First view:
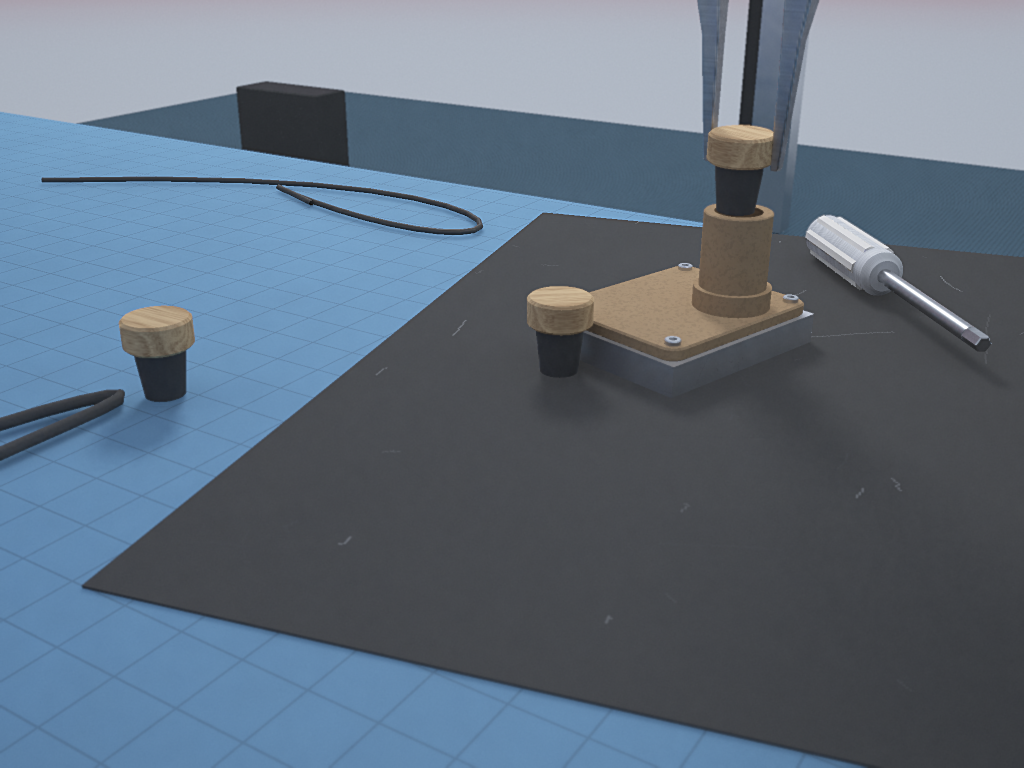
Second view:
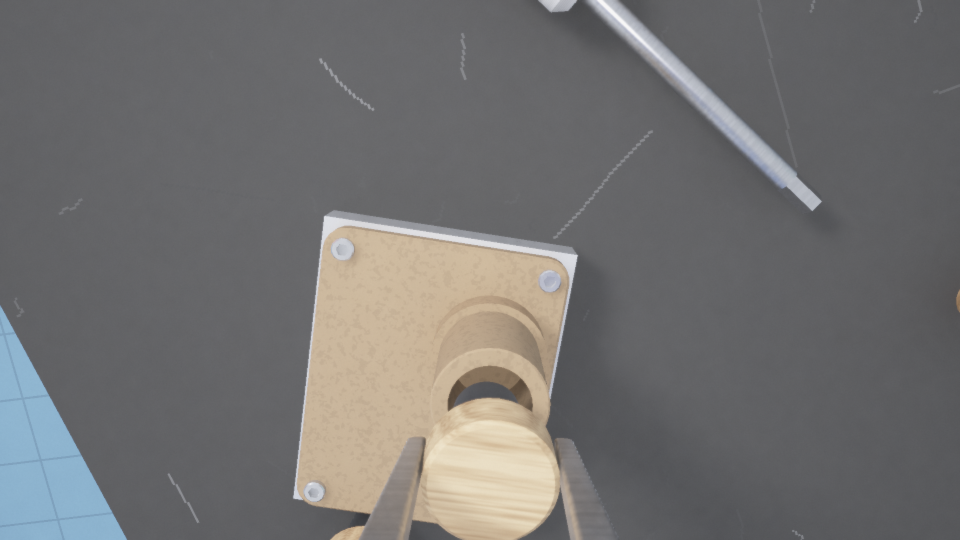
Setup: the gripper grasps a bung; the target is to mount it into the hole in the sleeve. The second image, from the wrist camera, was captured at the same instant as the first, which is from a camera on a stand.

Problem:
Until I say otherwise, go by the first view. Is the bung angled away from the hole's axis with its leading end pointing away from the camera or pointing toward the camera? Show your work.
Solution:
If it were straight, the bung would be seen about 75° from end-on
It's seen about 73° from end-on
Its tail end leans 75 - 73 = 2° toward the camera, so its leading end points away from the camera
Answer: away

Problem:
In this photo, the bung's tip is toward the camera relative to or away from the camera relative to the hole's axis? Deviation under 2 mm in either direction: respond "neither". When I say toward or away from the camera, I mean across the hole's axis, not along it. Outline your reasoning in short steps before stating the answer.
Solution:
The first view: leading end at (735, 210), hole at (738, 211)
The second view: leading end at (486, 412), hole at (490, 406)
Let g be the gap along the axis, d the offset away from the first view's camera, and s the offset to the right in the first view
s ≈ -1.3 mm
In the first view it looks 0.3 mm out along the axis: 0.97 g + 0.25 d = 0.3
In the second view it looks 1.3 mm out along the axis: 0.4 g - 0.82 d - 0.42 s = 1.3
Solving: g = 0.5 mm, d = -0.7 mm
Answer: neither

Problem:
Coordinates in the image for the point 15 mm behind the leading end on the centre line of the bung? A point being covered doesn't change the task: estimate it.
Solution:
(739, 170)

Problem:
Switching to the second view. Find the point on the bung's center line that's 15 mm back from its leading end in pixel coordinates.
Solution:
(488, 447)

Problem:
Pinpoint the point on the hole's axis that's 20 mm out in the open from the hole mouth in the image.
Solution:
(490, 449)

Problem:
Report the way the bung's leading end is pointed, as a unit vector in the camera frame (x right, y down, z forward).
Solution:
[-0.02, -0.25, 0.97]

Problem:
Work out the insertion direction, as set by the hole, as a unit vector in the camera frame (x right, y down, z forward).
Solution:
[0.01, -0.21, 0.98]

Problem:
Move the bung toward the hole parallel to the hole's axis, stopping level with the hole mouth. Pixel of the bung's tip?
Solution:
(486, 411)

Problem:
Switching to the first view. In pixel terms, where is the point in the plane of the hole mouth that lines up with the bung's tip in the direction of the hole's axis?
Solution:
(735, 211)

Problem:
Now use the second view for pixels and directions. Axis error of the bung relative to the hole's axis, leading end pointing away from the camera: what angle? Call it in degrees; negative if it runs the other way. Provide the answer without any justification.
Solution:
-2
